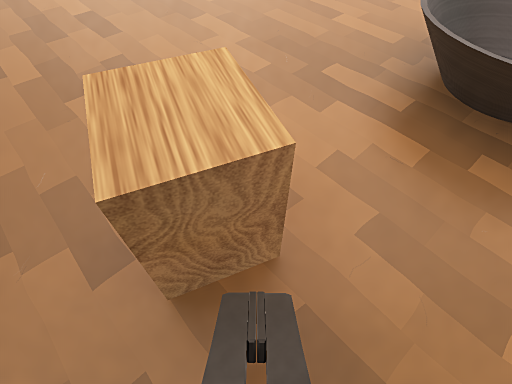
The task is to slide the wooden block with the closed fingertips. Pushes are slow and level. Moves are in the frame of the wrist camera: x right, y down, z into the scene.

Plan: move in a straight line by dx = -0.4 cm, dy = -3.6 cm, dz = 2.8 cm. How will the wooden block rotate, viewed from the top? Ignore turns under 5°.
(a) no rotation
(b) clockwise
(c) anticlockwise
c

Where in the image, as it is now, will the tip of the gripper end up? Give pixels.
(244, 172)

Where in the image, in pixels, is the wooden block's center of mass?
(195, 179)
